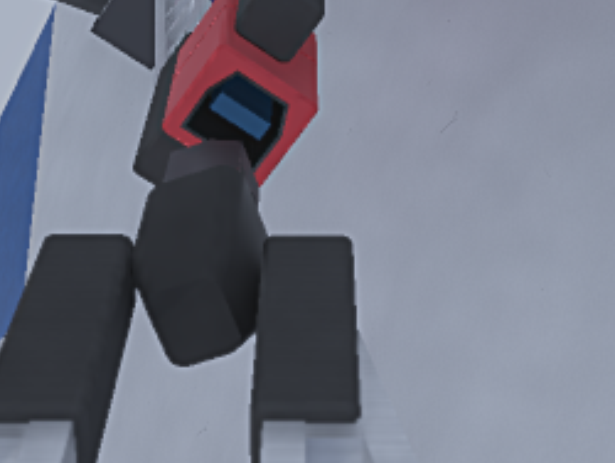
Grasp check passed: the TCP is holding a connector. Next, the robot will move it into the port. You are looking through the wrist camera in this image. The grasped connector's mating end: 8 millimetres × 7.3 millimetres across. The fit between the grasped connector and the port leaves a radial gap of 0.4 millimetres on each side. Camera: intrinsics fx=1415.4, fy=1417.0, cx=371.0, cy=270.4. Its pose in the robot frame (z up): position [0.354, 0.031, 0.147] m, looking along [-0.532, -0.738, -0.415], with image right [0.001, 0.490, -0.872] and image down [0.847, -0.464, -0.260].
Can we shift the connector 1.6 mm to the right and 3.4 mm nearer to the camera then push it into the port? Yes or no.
No. Turn the connector 36 deg anticlockwise, as seen from its rear end. Then make that move, and slide it straight in.
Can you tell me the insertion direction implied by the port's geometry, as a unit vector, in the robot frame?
[-0.87, -0.45, -0.20]
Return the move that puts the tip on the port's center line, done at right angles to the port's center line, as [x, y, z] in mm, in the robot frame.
[-1.6, 3.4, -0.6]
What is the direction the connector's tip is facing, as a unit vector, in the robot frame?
[-0.86, -0.47, -0.22]
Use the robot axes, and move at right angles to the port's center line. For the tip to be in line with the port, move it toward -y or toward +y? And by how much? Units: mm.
3.4 mm +y
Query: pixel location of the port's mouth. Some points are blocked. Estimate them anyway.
[240, 119]
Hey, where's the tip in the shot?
[217, 174]
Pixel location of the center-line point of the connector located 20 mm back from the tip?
[204, 260]
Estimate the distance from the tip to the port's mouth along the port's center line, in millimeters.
7.3
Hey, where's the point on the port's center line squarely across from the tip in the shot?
[237, 146]
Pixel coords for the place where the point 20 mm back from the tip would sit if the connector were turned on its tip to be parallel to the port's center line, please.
[206, 265]
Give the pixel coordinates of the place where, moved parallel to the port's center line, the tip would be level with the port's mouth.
[221, 146]
